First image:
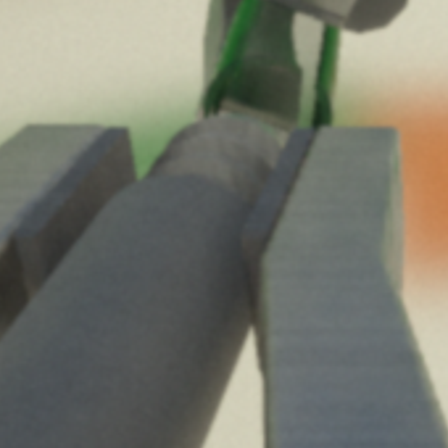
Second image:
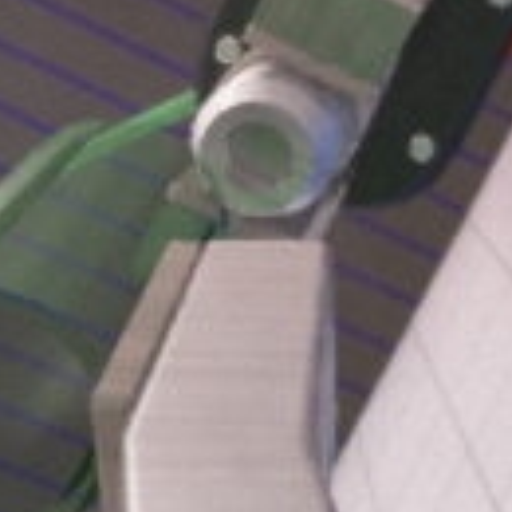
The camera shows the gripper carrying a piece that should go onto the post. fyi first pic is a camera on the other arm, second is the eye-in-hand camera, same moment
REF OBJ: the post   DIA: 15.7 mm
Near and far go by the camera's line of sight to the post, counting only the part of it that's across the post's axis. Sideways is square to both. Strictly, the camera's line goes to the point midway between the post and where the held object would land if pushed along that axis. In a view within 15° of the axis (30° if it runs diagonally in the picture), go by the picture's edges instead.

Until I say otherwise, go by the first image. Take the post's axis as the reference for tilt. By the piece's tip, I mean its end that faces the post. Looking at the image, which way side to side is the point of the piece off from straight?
Right

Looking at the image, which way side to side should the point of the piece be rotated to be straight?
Left

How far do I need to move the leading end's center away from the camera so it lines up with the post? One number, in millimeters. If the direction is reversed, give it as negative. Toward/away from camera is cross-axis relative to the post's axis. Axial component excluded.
-7.3

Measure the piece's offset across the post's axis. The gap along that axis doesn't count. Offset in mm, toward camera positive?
-7.3 mm
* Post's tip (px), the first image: (238, 159)
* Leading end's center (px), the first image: (268, 114)
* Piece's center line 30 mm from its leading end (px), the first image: (285, 42)
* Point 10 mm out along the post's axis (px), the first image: (257, 126)
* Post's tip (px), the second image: (256, 157)
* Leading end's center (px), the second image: (122, 221)
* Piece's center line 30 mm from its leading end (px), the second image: (10, 374)
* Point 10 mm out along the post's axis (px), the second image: (241, 177)
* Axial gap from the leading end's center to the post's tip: 28.6 mm
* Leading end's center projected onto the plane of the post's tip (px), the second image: (187, 157)
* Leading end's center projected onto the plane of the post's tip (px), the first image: (216, 206)

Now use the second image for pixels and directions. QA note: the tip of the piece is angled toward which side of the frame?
Right

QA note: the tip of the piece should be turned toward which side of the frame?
Left
